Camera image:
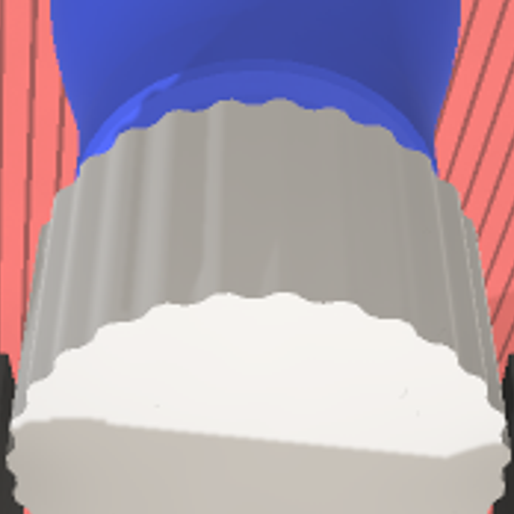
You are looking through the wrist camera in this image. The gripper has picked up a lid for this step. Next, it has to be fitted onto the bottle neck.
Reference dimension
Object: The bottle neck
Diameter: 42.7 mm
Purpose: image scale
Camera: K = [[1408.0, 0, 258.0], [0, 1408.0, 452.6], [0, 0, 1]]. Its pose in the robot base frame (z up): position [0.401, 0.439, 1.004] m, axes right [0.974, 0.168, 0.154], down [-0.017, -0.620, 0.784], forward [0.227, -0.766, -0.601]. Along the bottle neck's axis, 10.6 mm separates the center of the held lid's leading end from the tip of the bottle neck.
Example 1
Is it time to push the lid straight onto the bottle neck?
Yes. It's lined up and straight, so push it straight on.
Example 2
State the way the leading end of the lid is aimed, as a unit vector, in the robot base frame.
[0.16, -0.03, -0.99]
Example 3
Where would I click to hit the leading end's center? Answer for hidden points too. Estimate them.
(258, 284)
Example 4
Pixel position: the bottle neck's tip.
(257, 221)
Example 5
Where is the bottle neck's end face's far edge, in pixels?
(257, 346)
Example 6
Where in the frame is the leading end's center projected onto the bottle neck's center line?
(257, 284)
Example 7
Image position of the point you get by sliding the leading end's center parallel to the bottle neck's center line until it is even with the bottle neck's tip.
(257, 222)
